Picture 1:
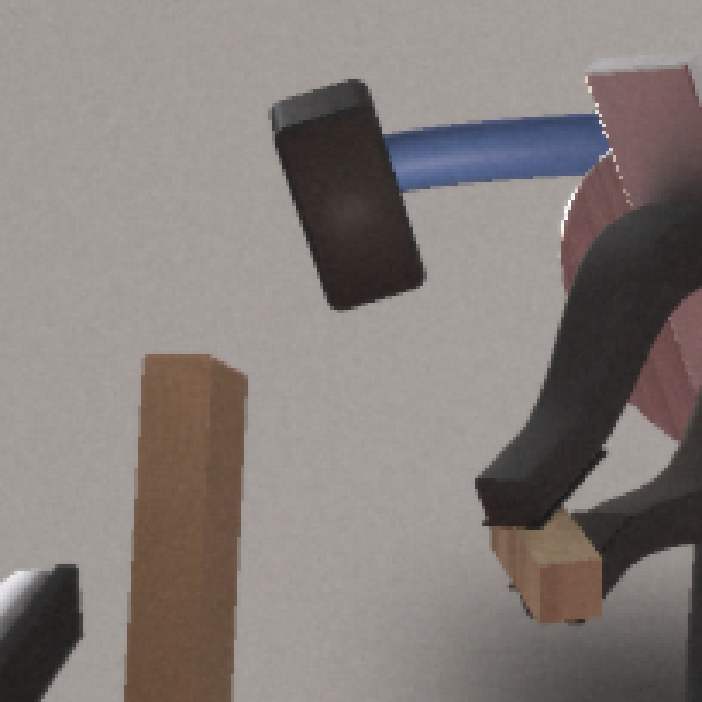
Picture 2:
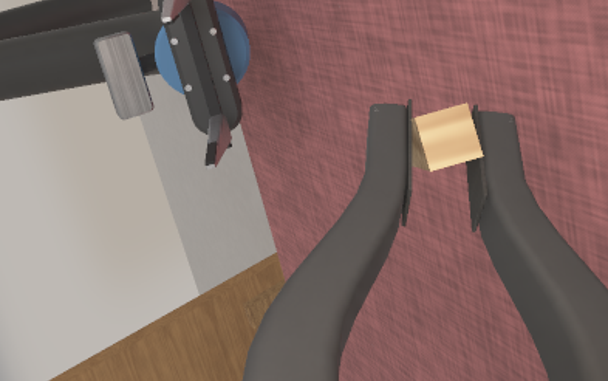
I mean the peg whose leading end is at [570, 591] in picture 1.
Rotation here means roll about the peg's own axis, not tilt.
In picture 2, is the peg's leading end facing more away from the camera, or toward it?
away
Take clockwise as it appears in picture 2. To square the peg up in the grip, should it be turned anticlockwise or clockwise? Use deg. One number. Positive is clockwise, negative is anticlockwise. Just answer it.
20
